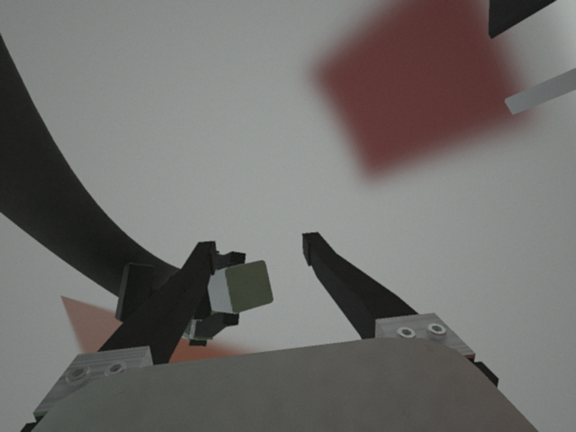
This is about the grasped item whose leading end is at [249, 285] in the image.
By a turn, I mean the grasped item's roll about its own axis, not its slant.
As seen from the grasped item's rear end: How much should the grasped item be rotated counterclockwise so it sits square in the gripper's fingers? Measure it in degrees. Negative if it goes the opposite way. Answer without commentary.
+19.6
